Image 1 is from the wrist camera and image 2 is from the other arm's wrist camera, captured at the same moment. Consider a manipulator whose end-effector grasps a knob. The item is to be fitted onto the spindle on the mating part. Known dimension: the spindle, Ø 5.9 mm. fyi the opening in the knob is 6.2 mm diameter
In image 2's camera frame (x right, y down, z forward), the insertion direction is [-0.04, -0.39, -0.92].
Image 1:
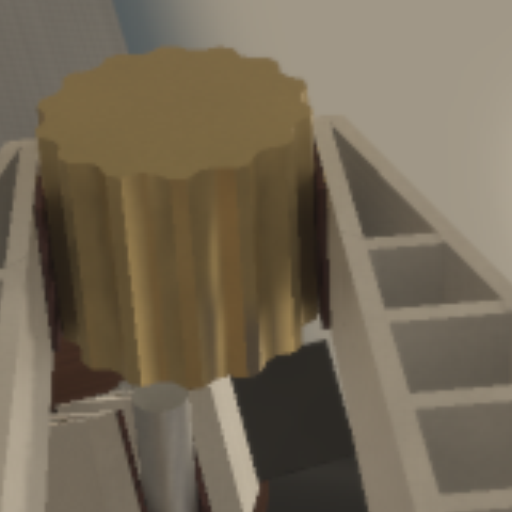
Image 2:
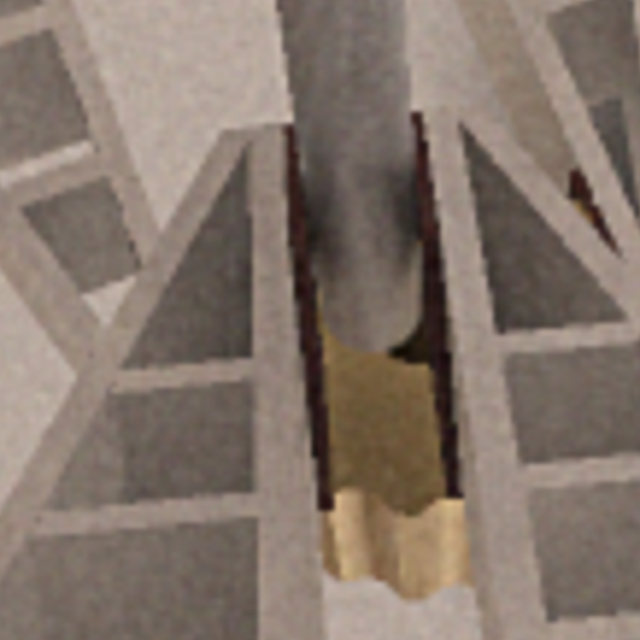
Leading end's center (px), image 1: (189, 307)
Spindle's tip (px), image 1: (160, 393)
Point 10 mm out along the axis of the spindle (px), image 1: (152, 315)
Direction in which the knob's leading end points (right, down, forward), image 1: [0.05, 0.87, 0.49]
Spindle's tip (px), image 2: (371, 303)
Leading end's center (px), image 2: (420, 318)
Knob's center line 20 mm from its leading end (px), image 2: (425, 413)
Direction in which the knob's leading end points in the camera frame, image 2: [-0.04, -0.39, -0.92]
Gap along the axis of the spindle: 12 mm
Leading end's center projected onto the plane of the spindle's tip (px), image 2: (417, 251)
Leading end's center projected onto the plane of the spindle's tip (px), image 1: (196, 403)
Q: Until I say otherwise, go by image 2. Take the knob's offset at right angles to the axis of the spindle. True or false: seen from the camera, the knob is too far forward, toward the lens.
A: False
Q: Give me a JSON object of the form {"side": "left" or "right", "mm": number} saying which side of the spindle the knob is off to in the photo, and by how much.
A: {"side": "right", "mm": 3}
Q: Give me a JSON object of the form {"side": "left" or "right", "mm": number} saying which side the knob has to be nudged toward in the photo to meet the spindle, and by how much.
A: {"side": "left", "mm": 3}
